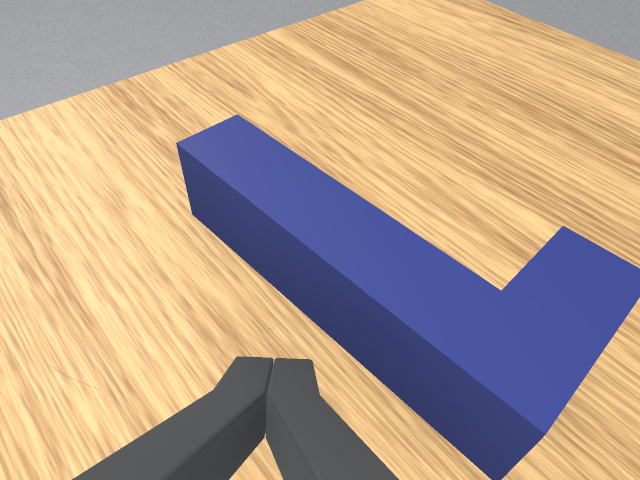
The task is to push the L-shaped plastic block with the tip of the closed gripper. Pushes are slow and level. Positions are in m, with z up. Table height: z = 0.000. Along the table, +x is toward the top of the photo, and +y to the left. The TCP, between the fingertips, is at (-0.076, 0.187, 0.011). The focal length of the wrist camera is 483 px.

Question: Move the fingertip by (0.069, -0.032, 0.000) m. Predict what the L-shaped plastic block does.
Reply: It slides, and turns clockwise by about 25° (seen from above).
